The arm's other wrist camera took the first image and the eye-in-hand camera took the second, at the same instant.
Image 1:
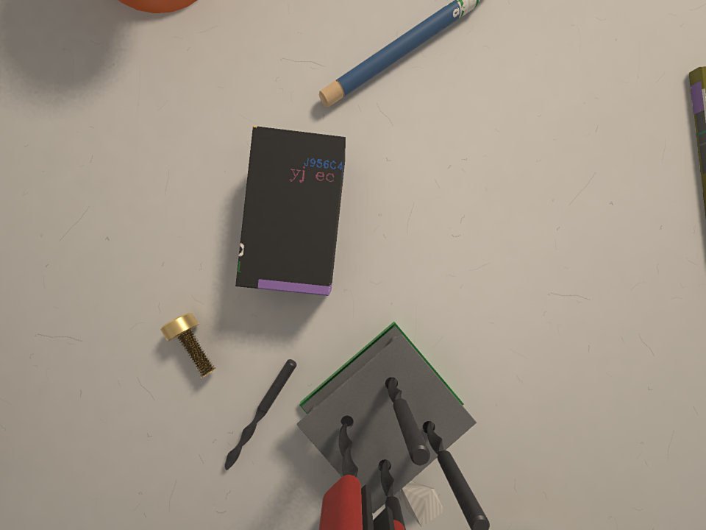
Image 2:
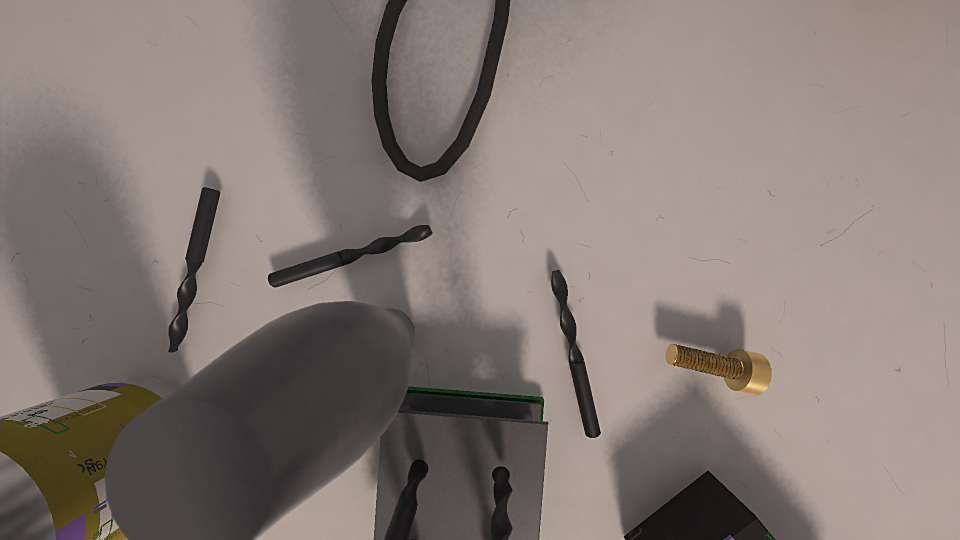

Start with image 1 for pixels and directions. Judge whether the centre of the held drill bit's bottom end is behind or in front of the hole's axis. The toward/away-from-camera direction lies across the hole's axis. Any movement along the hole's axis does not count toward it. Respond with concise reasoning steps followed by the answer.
Image 1: leading end at [343, 429], hole at [347, 422]
Image 2: leading end at [503, 477], hole at [500, 475]
Let g be the gap along the axis, d the offset away from image 1's camera, and s the offset to the right in image 1
s ≈ -1.7 mm
In image 1 it looks 2.8 mm out along the axis: 0.51 g + 0.86 d + 0.01 s = 2.8
In image 2 it looks 0.7 mm out along the axis: 0.5 g - 0.64 d + 0.58 s = 0.7
Solving: g = 4.3 mm, d = 0.7 mm
Final answer: Behind
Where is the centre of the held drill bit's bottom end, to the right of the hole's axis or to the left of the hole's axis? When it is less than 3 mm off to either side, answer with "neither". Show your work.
Leading end at [343, 429], hole at [347, 422]
Gap along the axis ≈ 4.3 mm
Pushed straight in, it lands at [343, 423]
Its miss has a component of 3.7 px to the left
Scale that way ≈ 2.14 px/mm
Offset = 3.7 / 2.14 = 1.7 mm
Final answer: neither
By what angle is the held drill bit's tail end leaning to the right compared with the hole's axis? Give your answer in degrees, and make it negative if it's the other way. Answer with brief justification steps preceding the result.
Leading end at [343, 429]
20 mm back along its center line: [348, 461]
If it were straight, that would be at [343, 462]
The difference has a component of 5.6 px to the right
At about 2.66 px/mm, that's 5.6 / 2.66 = 2.1 mm
Its tail end leans asin(2.1 / 20) = 6° that way, so its leading end points to the left
Final answer: 6
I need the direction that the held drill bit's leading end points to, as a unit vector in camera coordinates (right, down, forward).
[-0.14, 0.01, 0.99]
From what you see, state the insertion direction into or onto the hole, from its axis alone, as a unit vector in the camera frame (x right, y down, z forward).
[-0.03, 0.00, 1.00]
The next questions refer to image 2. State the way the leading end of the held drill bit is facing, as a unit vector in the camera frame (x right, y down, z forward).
[0.08, -0.11, 0.99]
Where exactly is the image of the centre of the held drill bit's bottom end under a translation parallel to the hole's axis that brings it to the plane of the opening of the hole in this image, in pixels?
[502, 469]
